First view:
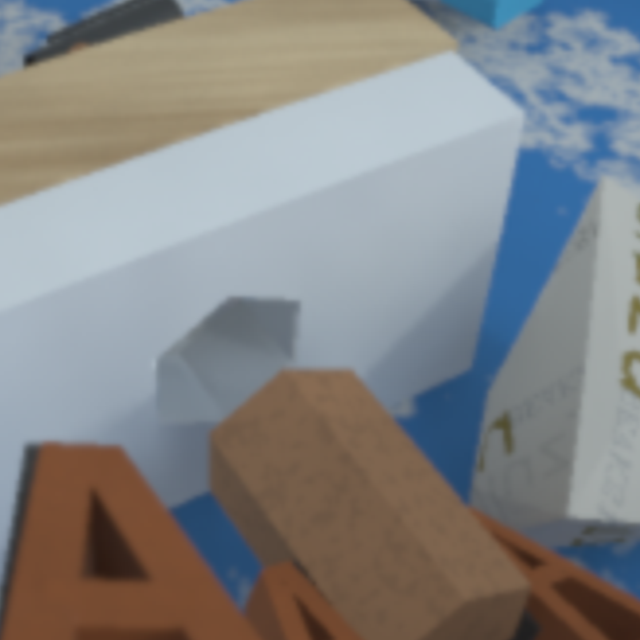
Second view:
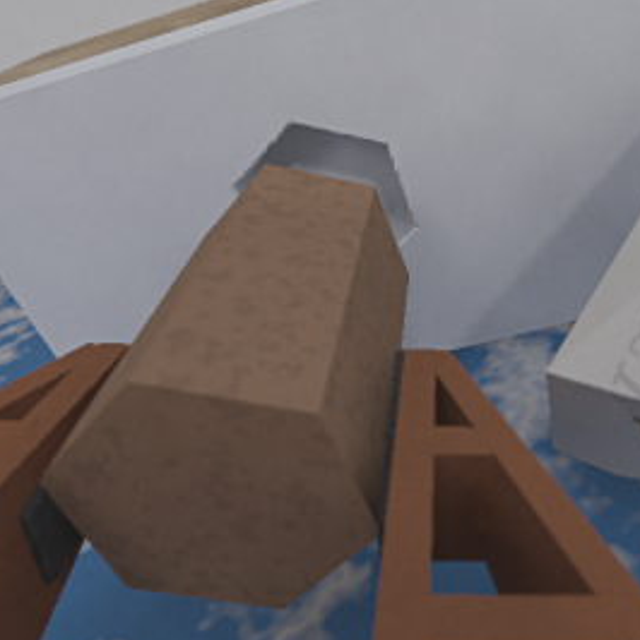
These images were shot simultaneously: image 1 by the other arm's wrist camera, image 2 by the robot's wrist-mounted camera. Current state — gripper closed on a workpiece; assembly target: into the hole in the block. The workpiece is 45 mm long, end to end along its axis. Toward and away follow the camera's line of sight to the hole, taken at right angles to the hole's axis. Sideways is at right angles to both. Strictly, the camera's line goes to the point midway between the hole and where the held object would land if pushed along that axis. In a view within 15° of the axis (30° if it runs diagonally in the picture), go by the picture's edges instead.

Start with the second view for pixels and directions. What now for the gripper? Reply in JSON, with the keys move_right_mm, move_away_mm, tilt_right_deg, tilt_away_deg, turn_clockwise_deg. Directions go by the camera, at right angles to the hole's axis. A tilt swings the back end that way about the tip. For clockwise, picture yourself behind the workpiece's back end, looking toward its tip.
{"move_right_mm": 0.0, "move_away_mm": 0.0, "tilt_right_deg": 0, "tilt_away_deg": 0, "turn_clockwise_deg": 1}
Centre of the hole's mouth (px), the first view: (228, 362)
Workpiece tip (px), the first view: (280, 429)
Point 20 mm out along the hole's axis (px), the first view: (294, 447)
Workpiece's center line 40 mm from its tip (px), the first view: (428, 624)
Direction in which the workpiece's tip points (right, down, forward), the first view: [-0.48, -0.62, 0.61]
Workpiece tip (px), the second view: (309, 255)
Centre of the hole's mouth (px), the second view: (326, 208)
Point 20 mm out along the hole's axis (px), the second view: (304, 269)
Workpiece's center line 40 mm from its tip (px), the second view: (231, 462)
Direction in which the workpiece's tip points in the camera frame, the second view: [-0.01, -0.49, 0.87]
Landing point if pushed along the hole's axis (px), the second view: (326, 208)
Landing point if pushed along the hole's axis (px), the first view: (228, 362)
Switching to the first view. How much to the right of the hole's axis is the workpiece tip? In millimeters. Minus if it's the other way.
0.0
